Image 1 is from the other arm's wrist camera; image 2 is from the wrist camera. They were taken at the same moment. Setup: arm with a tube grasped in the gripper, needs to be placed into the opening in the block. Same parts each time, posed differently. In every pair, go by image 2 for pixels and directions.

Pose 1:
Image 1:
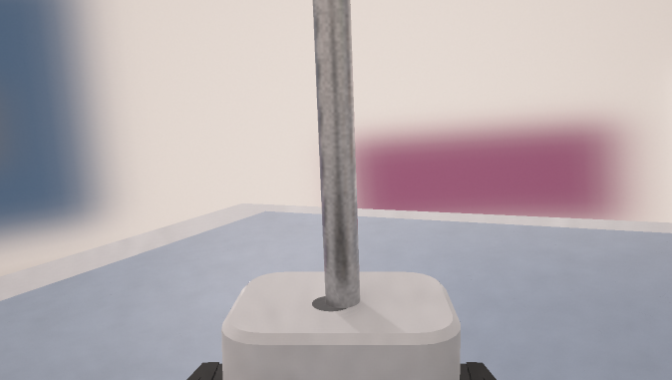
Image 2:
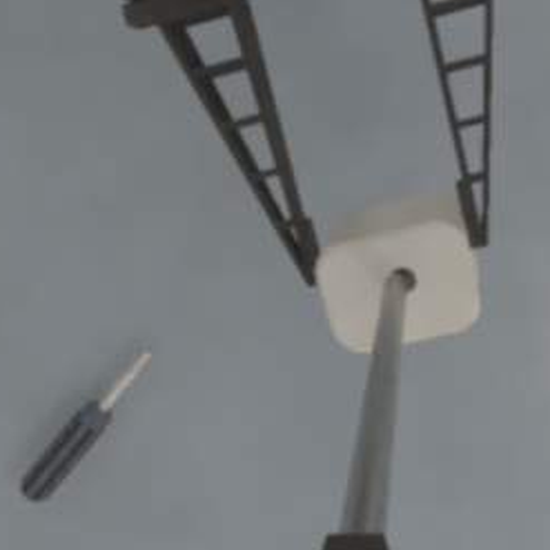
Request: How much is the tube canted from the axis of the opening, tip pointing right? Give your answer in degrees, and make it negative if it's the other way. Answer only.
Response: 0

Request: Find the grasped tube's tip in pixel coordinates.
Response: (395, 284)

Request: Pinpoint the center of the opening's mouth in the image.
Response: (402, 280)

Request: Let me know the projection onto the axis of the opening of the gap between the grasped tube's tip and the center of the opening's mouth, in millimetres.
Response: 0.4 mm

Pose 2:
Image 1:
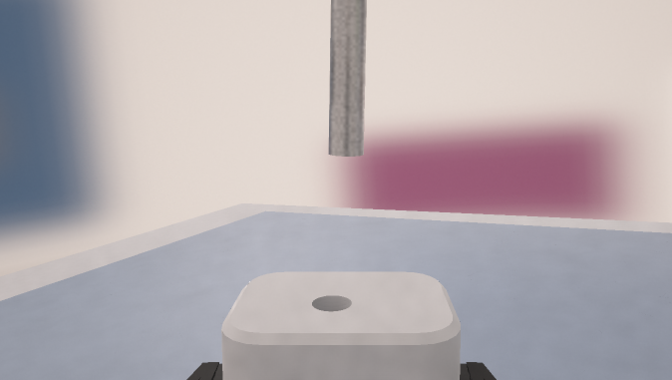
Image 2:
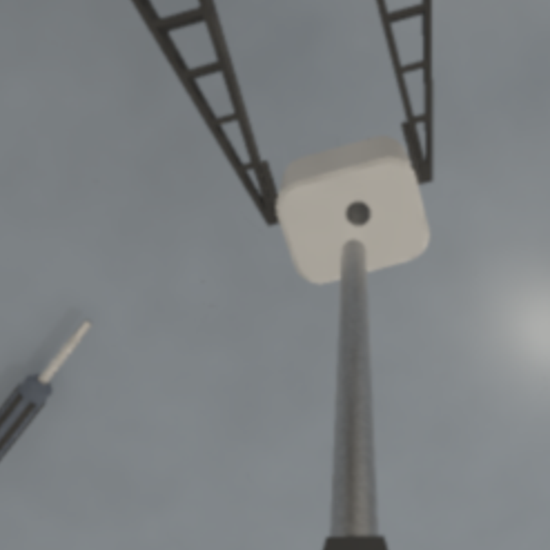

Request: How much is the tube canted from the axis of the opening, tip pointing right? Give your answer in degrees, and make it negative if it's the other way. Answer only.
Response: 1

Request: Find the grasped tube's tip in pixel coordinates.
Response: (353, 251)

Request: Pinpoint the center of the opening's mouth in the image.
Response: (358, 213)

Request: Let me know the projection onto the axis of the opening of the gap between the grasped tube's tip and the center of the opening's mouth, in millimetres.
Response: 28.7 mm
